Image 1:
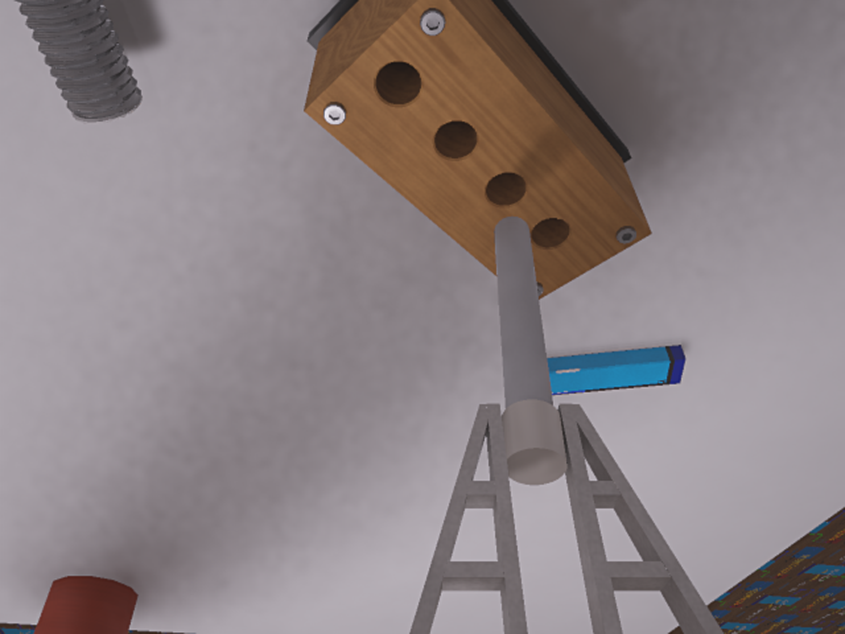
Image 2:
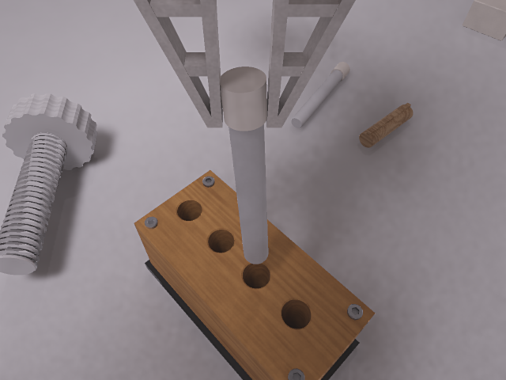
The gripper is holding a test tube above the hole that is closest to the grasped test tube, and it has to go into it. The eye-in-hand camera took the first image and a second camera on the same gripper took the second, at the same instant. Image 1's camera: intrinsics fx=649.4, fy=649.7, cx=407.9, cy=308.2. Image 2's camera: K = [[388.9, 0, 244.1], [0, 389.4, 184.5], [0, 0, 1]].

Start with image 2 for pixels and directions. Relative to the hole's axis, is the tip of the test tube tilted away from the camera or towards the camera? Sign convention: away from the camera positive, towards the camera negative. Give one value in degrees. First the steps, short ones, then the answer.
If it were straight, the test tube would be seen about 27° from end-on
It's seen about 32° from end-on
Its back end leans 32 - 27 = 5° away from the camera, so its tip points towards the camera
=> -5
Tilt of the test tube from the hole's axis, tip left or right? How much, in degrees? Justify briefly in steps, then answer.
Tip at (256, 254)
50 mm back along its center line: (248, 152)
If it were straight, that would be at (260, 165)
The difference has a component of 13.2 px left
At about 3.8 px/mm, that's 13.2 / 3.8 = 3.5 mm
Its back end leans asin(3.5 / 50) = 4° that way, so its tip points right
=> right, 4°
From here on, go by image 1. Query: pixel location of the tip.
(511, 229)
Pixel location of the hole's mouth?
(506, 190)
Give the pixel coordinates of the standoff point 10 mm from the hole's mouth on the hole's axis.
(510, 213)
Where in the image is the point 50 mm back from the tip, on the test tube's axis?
(525, 371)
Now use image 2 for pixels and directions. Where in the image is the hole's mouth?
(256, 274)
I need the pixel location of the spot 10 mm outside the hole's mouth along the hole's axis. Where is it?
(257, 263)
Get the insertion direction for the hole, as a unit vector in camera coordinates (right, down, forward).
[0.00, 0.60, 0.80]
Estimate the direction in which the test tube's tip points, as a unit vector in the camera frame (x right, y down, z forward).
[0.06, 0.67, 0.74]
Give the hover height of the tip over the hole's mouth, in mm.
17.0 mm
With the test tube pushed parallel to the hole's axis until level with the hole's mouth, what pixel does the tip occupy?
(255, 274)
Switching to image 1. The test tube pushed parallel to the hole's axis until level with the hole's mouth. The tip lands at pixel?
(504, 189)
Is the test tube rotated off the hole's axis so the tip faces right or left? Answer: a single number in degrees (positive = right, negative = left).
2
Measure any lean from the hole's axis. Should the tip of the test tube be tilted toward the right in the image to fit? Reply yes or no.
no
